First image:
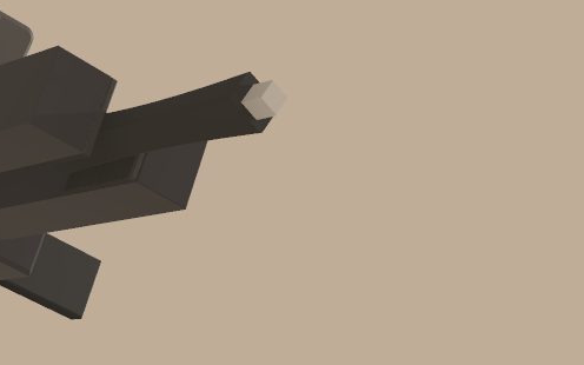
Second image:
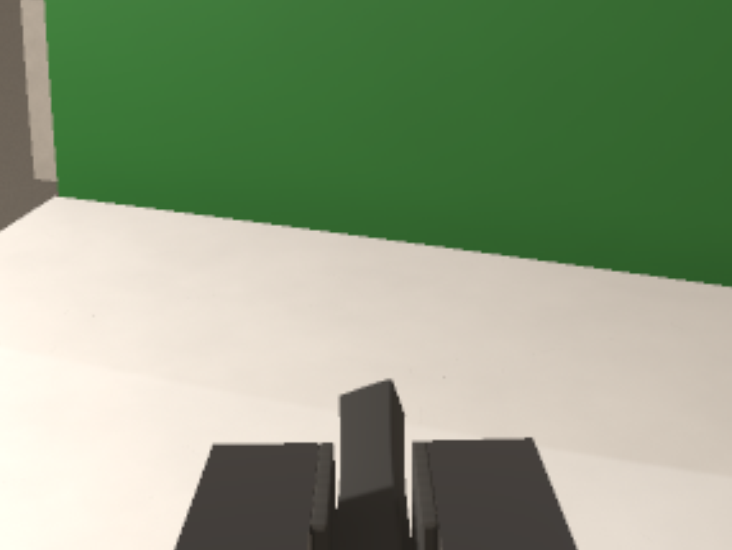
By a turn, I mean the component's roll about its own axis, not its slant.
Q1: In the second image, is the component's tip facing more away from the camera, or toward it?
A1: Away

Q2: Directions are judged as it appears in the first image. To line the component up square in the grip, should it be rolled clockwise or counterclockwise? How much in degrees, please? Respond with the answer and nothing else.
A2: Counterclockwise, 18°

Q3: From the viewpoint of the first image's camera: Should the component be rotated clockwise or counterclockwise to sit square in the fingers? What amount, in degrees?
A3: Counterclockwise, 18°

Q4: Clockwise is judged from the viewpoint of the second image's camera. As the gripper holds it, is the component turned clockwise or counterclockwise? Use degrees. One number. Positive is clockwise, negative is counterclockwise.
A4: -18
